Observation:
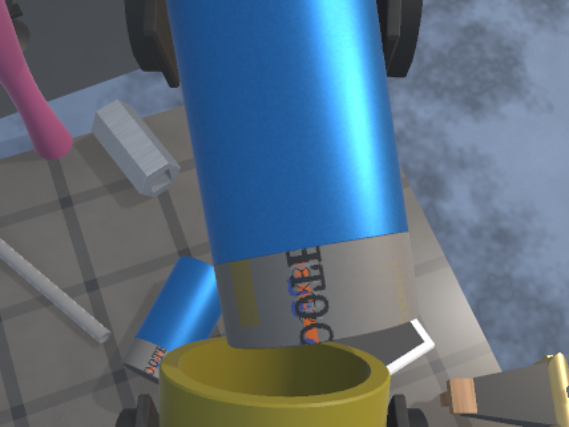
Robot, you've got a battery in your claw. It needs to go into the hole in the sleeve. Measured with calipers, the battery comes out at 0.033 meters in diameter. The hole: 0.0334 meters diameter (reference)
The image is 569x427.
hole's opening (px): [274, 362]
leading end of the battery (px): [322, 328]
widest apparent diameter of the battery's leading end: 195 px
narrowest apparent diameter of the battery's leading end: 26 px
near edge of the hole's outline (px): [268, 396]
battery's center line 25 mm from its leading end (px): [298, 182]
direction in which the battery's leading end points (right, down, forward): [0.17, 0.98, 0.10]
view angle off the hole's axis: 73°
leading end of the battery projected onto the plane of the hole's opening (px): [319, 364]
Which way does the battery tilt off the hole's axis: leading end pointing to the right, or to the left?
right
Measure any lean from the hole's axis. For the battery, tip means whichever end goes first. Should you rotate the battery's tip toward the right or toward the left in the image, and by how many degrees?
Toward the left, 12°
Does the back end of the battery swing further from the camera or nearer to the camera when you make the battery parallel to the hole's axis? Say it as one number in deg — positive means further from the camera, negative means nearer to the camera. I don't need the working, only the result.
-6
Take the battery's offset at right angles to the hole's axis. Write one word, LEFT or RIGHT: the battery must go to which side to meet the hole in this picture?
LEFT
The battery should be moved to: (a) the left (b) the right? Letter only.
a
